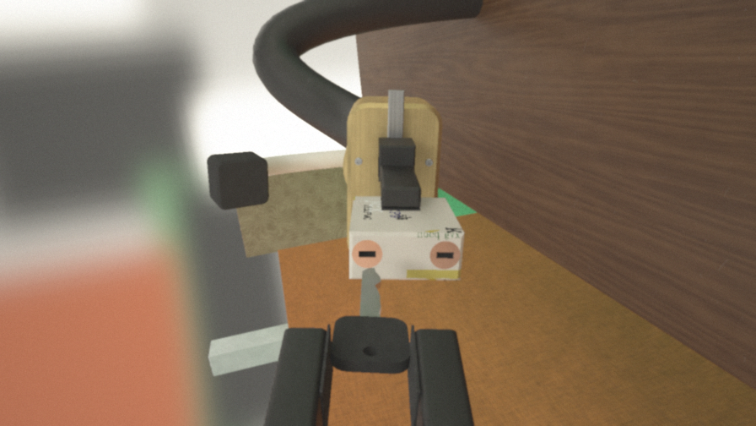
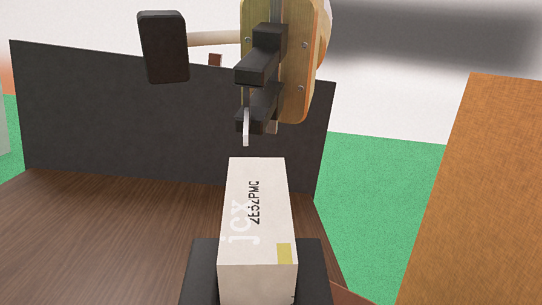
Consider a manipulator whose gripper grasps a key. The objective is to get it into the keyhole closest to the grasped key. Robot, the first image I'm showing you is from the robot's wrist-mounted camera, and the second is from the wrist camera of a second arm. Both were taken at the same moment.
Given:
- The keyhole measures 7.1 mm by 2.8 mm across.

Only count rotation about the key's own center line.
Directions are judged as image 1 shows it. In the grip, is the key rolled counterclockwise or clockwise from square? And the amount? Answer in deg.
clockwise, 3°
